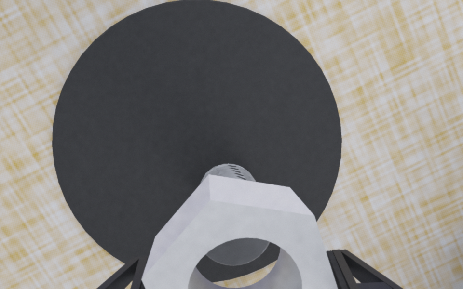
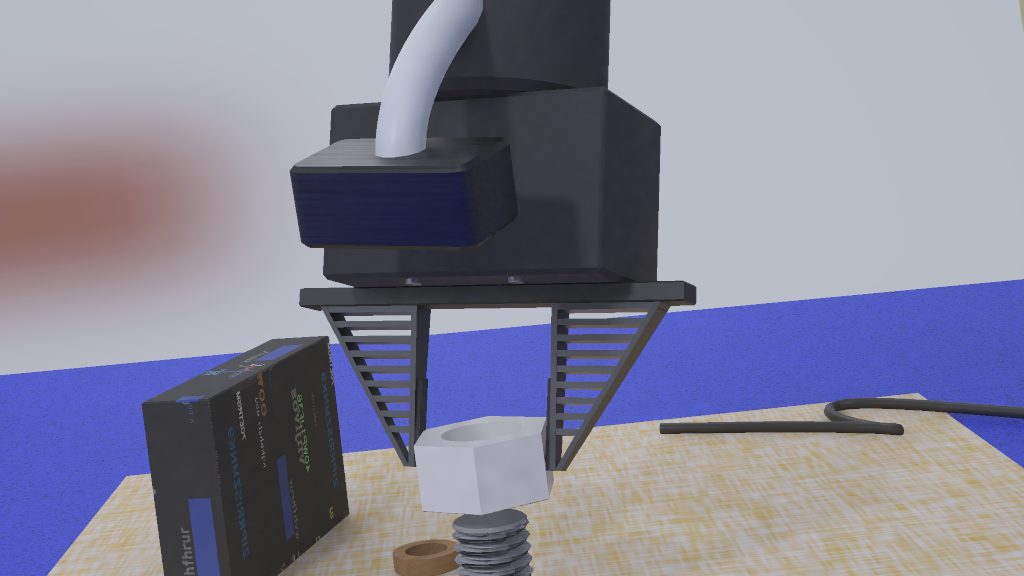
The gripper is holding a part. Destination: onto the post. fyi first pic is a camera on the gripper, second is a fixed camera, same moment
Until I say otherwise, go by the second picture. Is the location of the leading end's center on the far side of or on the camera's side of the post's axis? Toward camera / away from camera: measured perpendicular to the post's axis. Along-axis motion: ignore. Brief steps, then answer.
The second picture: leading end at (489, 496), post at (489, 518)
The first picture: leading end at (236, 246), post at (234, 231)
Let g be the gap along the axis, d the offset away from the second picture's camera, and s the offset to the right in the second picture
s ≈ 0.7 mm
In the second picture it looks 6.7 mm out along the axis: 0.96 g + 0.26 d = 6.7
In the first picture it looks 4.3 mm out along the axis: 0.42 g + 0.86 d + 0.29 s = 4.3
Solving: g = 6.6 mm, d = 1.6 mm
Final answer: far side
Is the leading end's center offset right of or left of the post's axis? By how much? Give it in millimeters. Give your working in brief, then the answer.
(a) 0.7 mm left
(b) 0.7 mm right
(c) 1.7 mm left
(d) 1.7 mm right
Leading end at (489, 496), post at (489, 518)
Gap along the axis ≈ 6.5 mm
Pushed straight on, it lands at (491, 516)
Its miss has a component of 2.3 px right
Scale that way ≈ 3.27 px/mm
Offset = 2.3 / 3.27 = 0.7 mm
Final answer: b
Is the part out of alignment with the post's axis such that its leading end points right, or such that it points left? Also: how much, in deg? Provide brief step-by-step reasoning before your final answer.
Leading end at (489, 496)
20 mm back along its center line: (481, 432)
If it were straight, that would be at (482, 432)
The difference has a component of 1.5 px left
At about 3.29 px/mm, that's 1.5 / 3.29 = 0.5 mm
Its back end leans asin(0.5 / 20) = 1° that way, so its leading end points right
Final answer: right, 1 degree
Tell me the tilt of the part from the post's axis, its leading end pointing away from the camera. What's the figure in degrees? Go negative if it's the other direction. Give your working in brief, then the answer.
Leading end at (489, 496)
20 mm back along its center line: (481, 432)
If it were straight, that would be at (482, 432)
The difference has a component of 0.1 px away from the camera
At about 0.71 px/mm, that's 0.1 / 0.71 = 0.1 mm
Its back end leans asin(0.1 / 20) = 0° that way
Final answer: 0
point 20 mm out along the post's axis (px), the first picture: (240, 267)
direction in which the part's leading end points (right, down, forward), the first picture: [-0.08, -0.17, 0.98]
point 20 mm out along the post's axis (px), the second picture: (482, 454)
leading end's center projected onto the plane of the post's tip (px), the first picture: (234, 236)
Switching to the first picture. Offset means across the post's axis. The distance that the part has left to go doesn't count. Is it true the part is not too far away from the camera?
No
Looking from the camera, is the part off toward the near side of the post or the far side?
Far side
